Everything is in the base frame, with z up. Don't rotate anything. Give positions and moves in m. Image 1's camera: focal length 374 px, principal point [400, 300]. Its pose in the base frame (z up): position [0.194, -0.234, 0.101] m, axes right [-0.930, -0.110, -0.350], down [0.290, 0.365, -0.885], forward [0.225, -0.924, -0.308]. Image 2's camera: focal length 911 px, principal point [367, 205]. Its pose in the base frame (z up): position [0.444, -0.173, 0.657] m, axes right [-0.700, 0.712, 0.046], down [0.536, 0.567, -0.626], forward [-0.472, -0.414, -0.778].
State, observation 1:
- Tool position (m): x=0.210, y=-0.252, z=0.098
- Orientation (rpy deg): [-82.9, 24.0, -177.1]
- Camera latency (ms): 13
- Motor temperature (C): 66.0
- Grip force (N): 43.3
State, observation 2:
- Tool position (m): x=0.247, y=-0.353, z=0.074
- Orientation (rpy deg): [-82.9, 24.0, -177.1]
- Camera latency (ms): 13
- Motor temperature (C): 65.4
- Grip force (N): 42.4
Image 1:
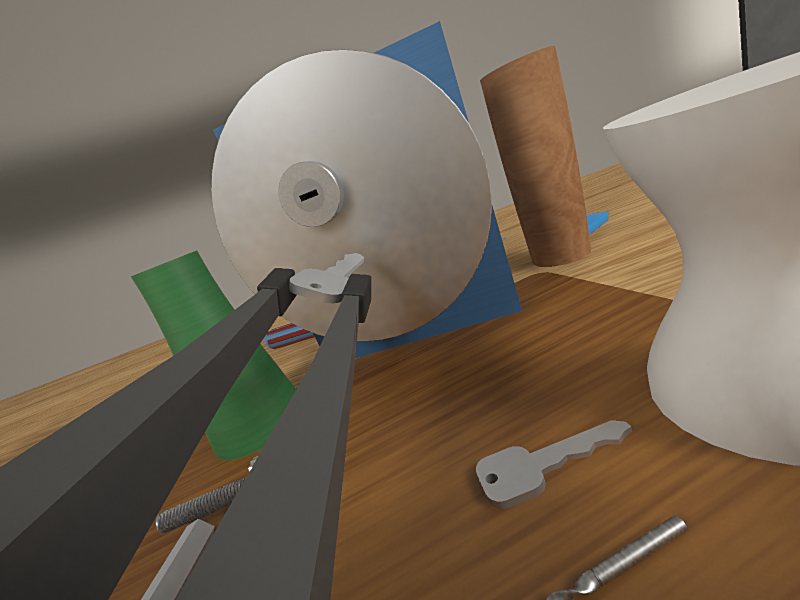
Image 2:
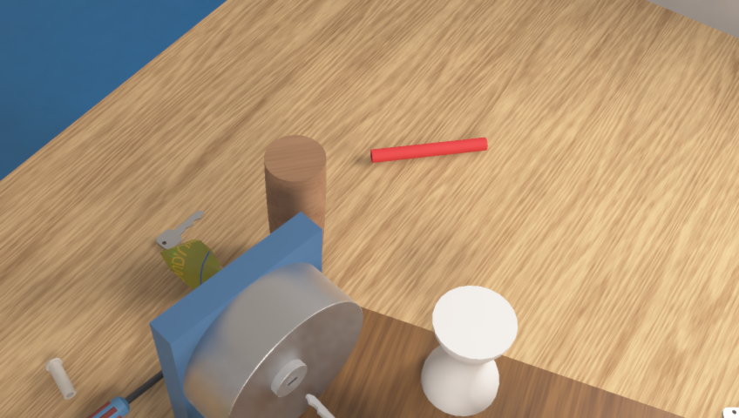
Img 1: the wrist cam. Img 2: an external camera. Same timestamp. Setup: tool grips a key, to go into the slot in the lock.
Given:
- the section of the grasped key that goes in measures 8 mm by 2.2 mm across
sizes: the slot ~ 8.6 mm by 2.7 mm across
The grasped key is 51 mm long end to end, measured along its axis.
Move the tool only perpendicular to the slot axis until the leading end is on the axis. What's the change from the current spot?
x=0.011, y=0.000, z=0.031
